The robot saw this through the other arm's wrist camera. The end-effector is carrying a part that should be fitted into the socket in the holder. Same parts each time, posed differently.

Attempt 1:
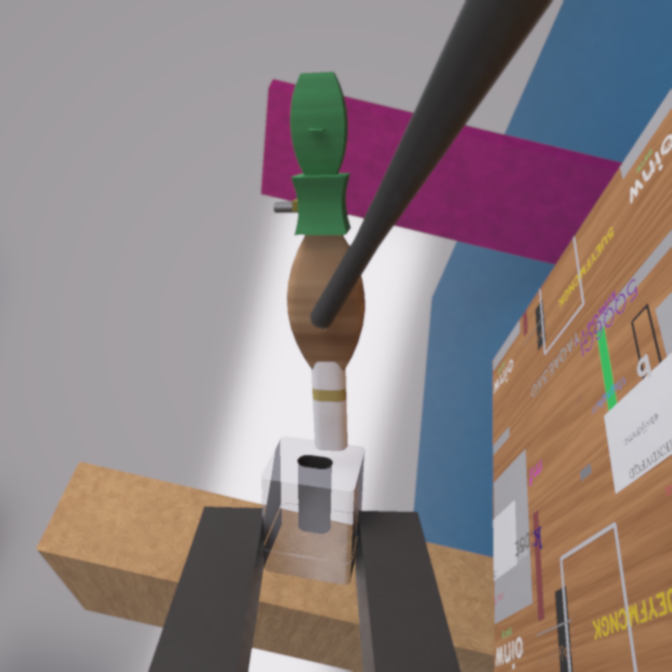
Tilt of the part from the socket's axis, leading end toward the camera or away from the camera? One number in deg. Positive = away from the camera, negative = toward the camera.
-3

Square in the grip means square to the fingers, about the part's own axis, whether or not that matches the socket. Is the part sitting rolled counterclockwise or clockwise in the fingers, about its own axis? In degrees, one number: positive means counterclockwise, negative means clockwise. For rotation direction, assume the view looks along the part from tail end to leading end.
6

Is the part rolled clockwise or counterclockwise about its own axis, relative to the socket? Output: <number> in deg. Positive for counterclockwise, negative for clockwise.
3

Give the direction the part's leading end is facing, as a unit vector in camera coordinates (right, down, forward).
[0.03, 0.94, 0.33]

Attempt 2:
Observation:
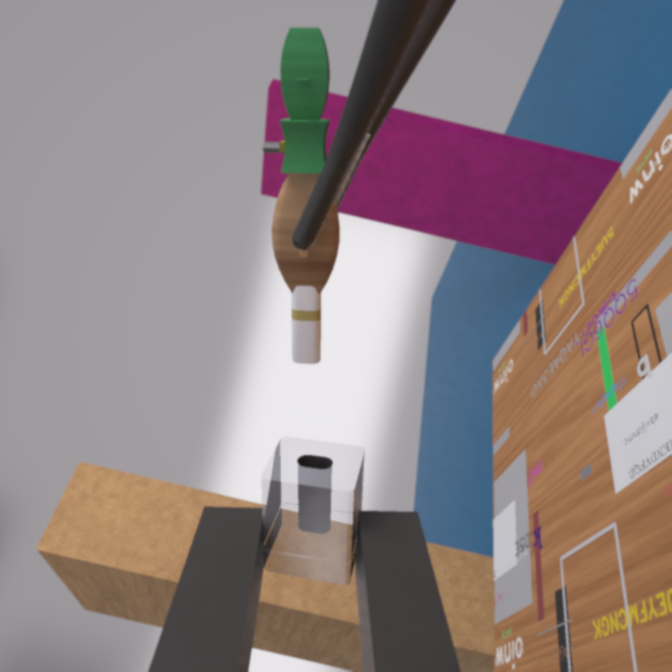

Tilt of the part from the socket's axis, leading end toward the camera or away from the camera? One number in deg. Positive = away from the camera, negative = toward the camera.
1

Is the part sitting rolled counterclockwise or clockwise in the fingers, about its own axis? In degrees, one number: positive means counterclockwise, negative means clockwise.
7

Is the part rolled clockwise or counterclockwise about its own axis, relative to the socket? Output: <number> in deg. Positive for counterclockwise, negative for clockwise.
7

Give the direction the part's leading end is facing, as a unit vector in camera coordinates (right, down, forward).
[-0.01, 0.91, 0.41]

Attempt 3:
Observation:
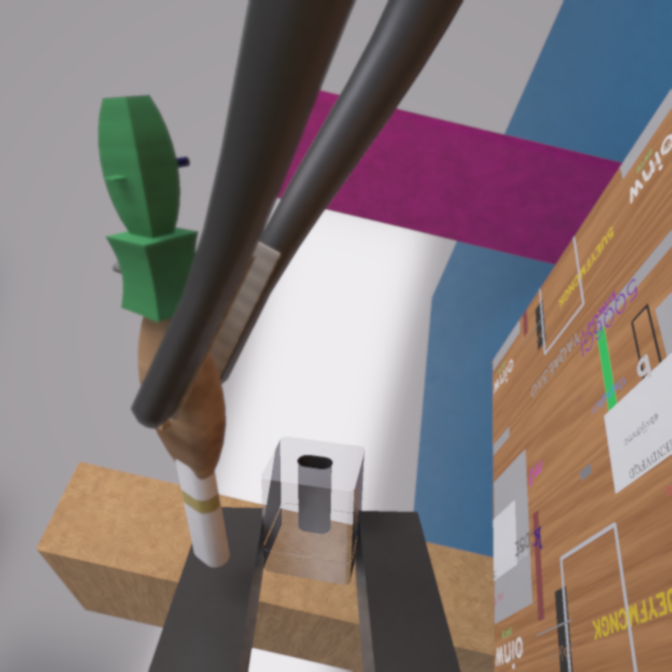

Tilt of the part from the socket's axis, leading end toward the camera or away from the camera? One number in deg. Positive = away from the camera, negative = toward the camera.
0

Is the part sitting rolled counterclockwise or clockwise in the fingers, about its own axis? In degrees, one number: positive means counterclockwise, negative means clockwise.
-31

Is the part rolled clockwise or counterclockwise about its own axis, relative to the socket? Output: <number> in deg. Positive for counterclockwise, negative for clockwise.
-30

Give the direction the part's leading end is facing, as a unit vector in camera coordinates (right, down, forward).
[0.06, 0.92, 0.40]

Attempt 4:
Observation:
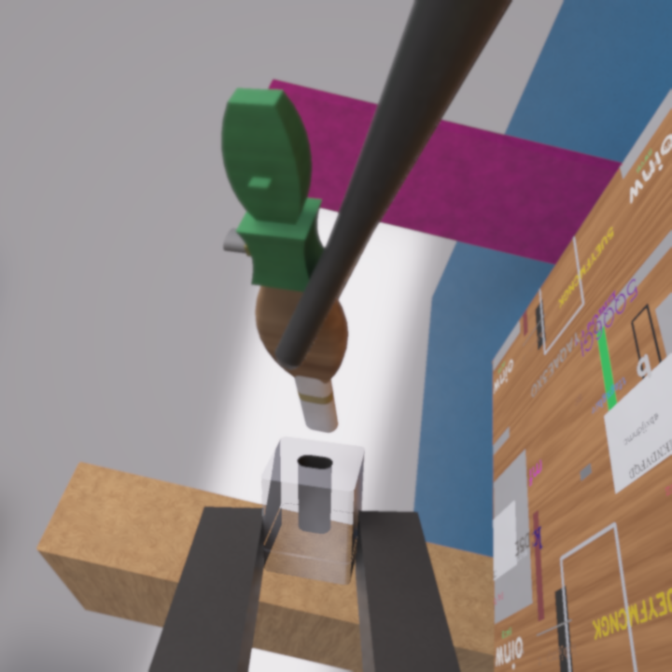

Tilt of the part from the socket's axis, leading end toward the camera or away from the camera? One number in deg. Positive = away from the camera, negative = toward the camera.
29

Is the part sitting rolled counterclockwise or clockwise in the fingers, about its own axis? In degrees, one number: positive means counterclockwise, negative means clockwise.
-5

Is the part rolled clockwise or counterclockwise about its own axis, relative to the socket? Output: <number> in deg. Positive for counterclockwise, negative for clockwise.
-5

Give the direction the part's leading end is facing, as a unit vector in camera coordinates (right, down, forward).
[0.09, 0.62, 0.78]

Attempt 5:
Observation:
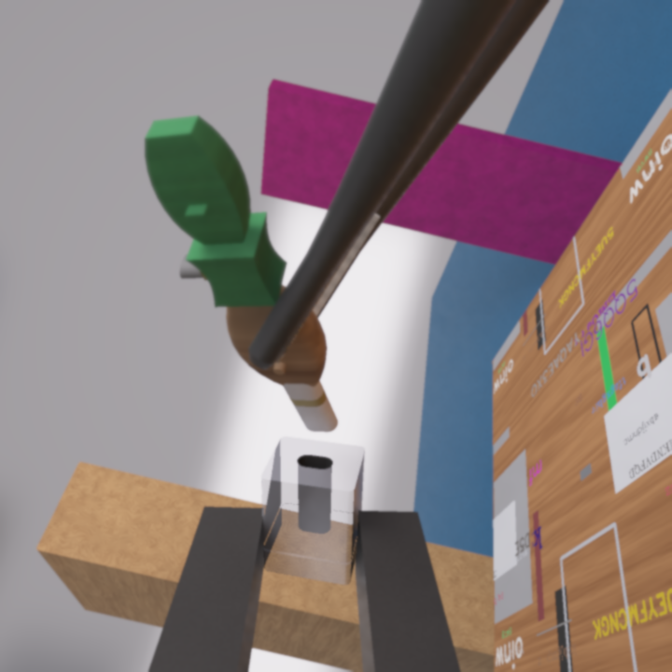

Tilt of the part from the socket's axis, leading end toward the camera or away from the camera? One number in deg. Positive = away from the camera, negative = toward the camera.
32

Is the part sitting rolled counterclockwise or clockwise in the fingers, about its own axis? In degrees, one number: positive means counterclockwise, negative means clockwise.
-5

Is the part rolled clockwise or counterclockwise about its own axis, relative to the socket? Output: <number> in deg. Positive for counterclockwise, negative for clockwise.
0

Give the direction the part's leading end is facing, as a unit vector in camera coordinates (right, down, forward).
[0.22, 0.57, 0.79]

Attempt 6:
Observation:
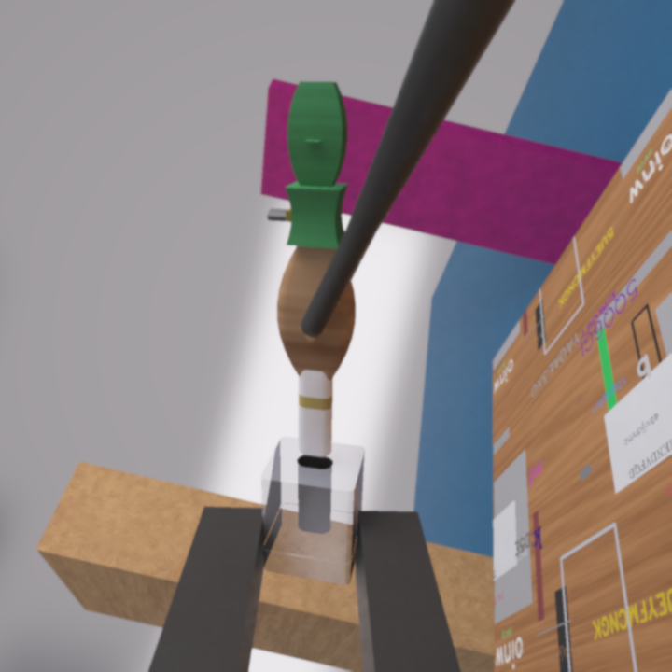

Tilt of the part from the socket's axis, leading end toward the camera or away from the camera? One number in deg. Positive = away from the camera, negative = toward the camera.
0

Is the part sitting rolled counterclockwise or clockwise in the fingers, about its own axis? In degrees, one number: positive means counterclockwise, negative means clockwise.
0

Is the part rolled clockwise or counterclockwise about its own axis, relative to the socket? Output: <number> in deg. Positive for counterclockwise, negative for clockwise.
0

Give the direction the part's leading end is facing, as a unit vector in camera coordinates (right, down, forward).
[-0.02, 0.92, 0.39]

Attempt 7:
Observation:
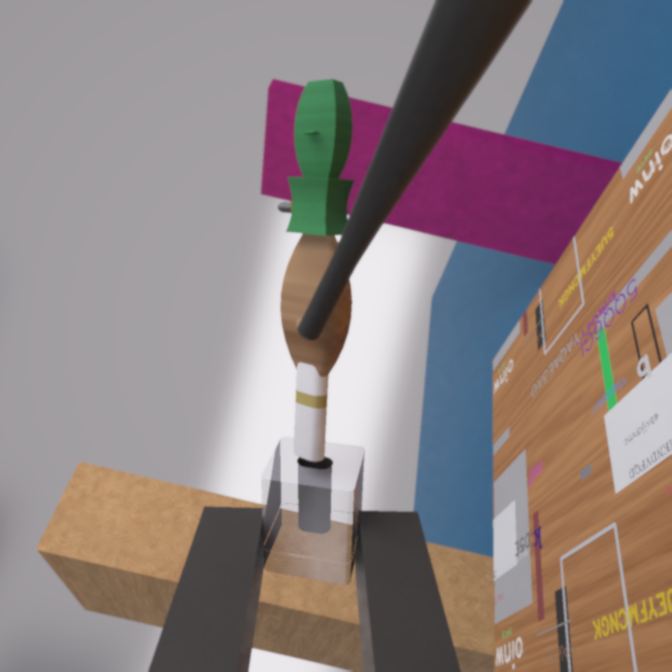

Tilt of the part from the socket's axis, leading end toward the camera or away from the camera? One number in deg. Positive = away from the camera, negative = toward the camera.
-10

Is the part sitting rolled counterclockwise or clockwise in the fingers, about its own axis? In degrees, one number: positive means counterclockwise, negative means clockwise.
-25

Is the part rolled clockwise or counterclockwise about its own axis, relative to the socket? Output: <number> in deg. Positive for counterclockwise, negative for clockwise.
-26

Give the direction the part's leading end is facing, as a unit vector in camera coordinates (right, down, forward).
[-0.05, 0.97, 0.22]

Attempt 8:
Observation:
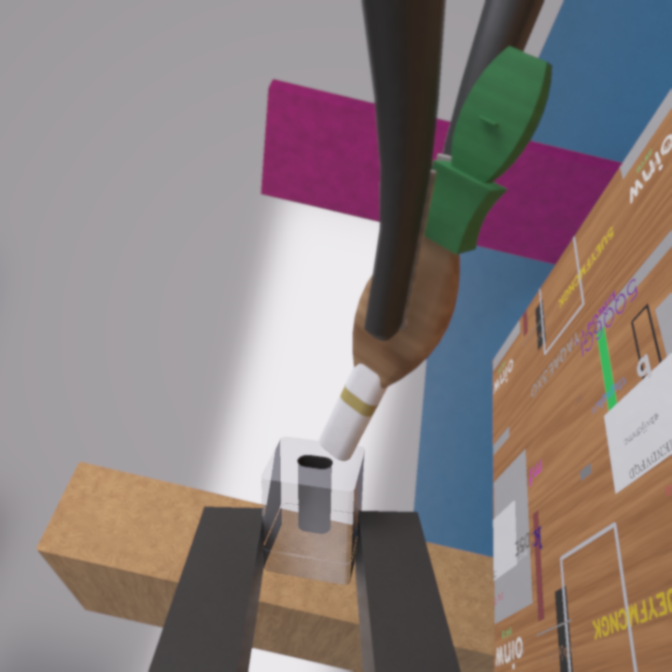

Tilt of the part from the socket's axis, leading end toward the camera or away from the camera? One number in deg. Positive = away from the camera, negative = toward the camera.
7

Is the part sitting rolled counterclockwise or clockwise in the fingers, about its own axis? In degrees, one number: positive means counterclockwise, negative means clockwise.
-4

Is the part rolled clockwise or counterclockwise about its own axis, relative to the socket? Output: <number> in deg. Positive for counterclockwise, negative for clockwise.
-23

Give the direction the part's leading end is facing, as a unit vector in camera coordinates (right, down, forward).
[-0.36, 0.81, 0.46]
